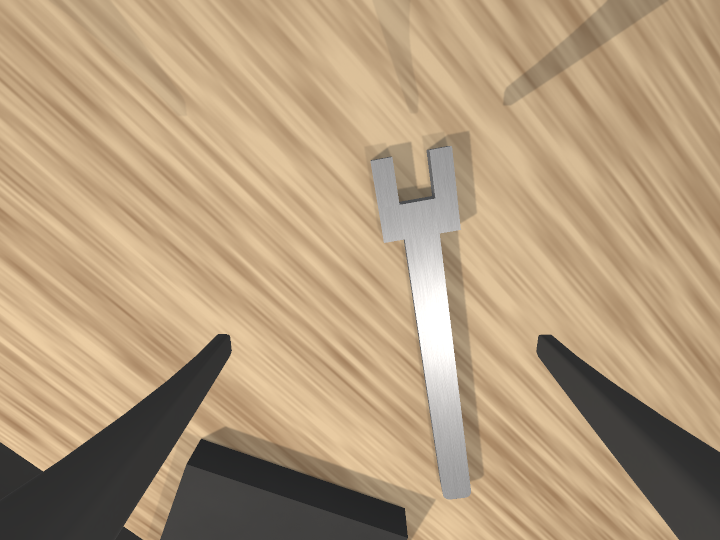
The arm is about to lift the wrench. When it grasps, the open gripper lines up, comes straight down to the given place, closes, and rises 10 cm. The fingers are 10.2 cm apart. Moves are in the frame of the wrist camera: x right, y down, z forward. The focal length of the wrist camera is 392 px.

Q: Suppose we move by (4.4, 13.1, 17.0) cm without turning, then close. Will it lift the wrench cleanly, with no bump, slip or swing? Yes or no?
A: No

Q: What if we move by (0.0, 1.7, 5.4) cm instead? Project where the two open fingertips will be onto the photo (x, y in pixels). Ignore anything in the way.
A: (268, 358) and (485, 359)

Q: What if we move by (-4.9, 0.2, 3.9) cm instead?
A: (147, 330) and (381, 331)

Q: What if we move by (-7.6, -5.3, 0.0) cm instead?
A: (6, 186) and (308, 184)

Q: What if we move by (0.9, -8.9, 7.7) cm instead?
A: (295, 149) and (488, 147)
